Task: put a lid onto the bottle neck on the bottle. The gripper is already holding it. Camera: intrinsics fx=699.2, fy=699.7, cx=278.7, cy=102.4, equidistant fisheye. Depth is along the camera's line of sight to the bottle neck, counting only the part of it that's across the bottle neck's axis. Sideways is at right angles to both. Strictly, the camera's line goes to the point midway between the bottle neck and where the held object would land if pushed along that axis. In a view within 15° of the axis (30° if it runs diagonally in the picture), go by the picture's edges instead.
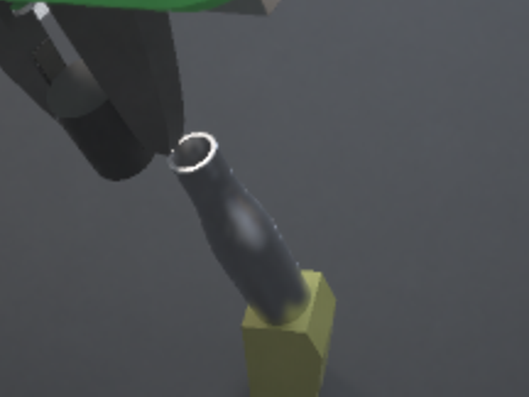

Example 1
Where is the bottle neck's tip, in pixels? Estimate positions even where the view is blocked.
(191, 151)

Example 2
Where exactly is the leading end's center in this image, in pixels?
(124, 151)

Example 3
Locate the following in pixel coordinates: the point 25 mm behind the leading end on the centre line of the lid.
(84, 90)

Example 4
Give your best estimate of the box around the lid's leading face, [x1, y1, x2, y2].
[93, 123, 157, 181]

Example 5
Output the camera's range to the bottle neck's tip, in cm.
17.7 cm

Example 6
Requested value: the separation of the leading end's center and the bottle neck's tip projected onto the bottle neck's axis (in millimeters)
5 mm

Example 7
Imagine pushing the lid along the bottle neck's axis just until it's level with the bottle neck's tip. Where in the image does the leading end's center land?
(132, 163)

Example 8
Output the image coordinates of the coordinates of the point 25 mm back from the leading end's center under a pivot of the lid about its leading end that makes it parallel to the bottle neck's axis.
(78, 82)

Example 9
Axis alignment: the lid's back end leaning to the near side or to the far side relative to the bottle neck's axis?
near side

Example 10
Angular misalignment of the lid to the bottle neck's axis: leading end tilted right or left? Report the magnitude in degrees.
left, 1°

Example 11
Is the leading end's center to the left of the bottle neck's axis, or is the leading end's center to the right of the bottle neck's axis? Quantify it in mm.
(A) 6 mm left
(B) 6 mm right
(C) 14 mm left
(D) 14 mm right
C

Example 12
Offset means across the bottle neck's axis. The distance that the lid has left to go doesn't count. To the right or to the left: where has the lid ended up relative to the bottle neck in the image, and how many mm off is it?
To the left, 14 mm

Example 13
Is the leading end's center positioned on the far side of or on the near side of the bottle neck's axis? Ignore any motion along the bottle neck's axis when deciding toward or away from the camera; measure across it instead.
far side

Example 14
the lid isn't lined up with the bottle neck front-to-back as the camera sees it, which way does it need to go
forward, toward the camera
